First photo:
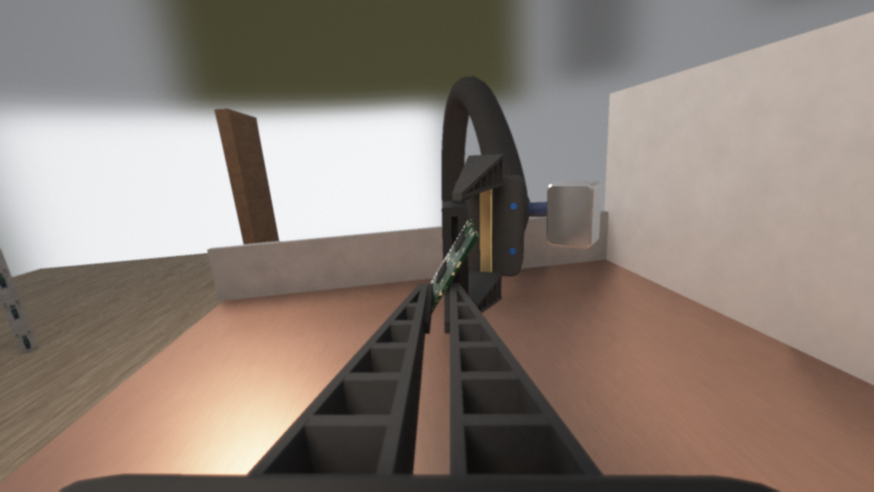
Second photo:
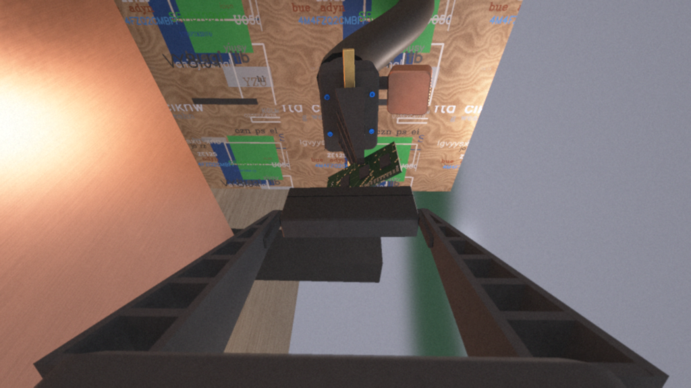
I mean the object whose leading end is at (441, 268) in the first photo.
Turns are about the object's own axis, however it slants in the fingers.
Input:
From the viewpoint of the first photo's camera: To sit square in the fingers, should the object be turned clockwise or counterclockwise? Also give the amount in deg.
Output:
31 degrees counterclockwise
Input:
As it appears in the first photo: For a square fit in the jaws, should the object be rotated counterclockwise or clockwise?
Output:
counterclockwise
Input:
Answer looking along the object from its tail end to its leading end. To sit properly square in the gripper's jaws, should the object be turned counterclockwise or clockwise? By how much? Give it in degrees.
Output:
31 degrees counterclockwise
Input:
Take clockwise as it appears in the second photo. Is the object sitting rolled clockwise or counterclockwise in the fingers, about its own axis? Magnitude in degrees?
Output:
31 degrees counterclockwise
